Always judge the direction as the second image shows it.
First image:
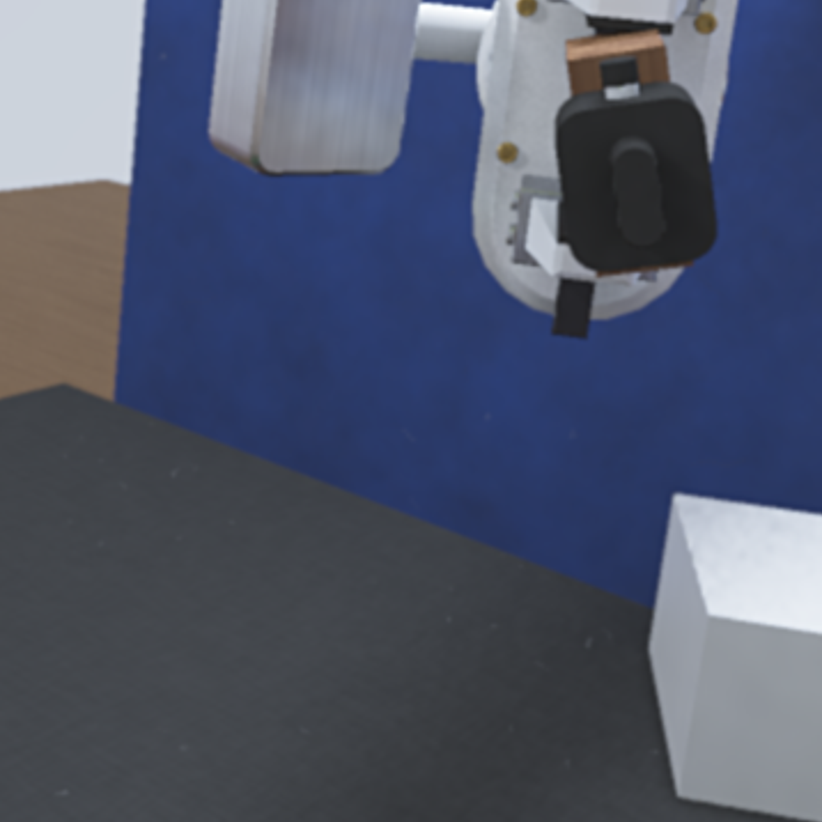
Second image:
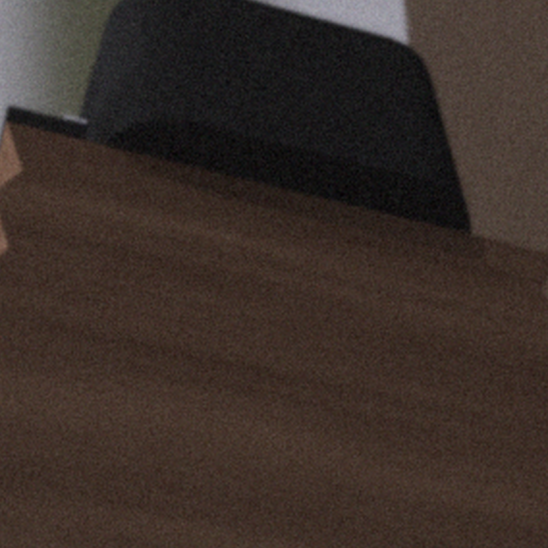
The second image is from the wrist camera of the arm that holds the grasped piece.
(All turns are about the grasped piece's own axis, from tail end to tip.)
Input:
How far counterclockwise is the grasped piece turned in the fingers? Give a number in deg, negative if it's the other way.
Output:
-15
